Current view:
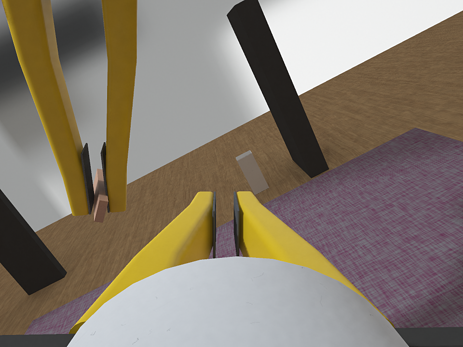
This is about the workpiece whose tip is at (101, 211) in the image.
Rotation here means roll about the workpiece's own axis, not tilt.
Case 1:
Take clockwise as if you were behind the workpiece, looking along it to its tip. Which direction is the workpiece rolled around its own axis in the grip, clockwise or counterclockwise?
counterclockwise

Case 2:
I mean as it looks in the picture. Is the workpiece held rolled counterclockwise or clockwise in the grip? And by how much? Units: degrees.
18.4° clockwise

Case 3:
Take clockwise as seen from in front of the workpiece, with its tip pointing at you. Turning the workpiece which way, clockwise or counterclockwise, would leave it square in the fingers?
counterclockwise

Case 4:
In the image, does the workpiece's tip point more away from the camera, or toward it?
toward
